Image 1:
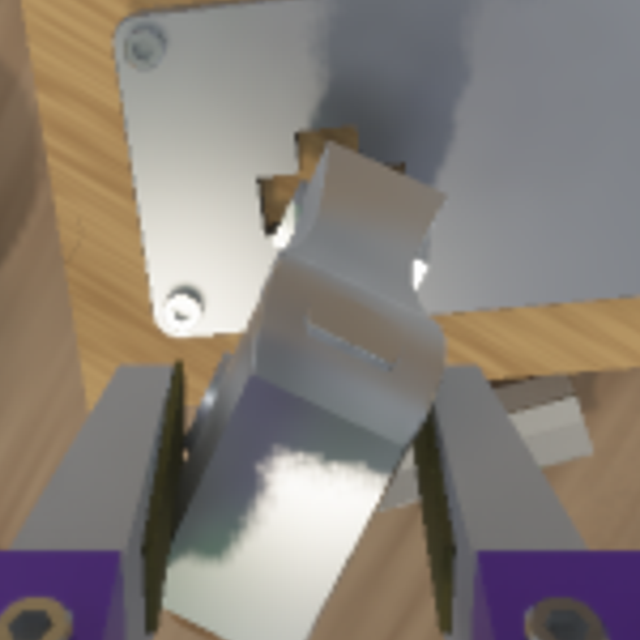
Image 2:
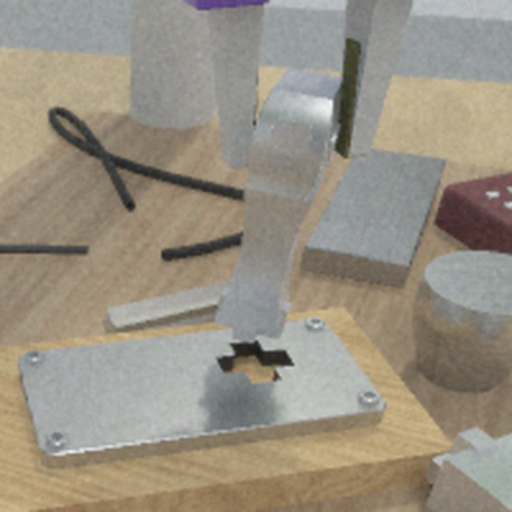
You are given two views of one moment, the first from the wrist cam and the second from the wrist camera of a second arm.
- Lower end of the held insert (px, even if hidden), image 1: (356, 227)
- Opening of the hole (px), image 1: (333, 199)
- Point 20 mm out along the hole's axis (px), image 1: (330, 247)
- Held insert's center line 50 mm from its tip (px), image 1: (301, 418)
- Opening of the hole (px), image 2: (254, 361)
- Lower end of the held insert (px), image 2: (248, 327)
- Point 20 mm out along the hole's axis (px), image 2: (263, 304)
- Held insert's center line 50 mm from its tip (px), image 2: (291, 155)
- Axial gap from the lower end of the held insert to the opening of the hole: 12.5 mm
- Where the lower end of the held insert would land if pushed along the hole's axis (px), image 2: (243, 362)
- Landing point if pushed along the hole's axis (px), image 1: (356, 199)
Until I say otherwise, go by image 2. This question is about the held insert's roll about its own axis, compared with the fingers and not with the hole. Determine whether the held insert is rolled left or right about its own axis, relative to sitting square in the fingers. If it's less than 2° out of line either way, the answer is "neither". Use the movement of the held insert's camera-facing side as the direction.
Left
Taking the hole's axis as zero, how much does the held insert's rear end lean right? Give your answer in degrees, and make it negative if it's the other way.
5.7
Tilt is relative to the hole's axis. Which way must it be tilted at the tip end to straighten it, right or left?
right
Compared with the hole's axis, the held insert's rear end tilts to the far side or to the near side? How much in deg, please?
Far side, 4.8°
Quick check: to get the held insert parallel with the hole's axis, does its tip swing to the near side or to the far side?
Far side
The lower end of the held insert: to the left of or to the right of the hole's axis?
Left
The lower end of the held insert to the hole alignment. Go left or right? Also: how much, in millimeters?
Right, 3.6 mm
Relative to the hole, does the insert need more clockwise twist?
No.
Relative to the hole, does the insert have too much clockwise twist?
Yes.
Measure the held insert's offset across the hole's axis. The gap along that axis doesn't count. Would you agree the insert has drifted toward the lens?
Yes
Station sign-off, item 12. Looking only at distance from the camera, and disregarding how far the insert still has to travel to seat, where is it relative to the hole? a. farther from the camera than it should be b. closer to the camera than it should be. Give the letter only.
b
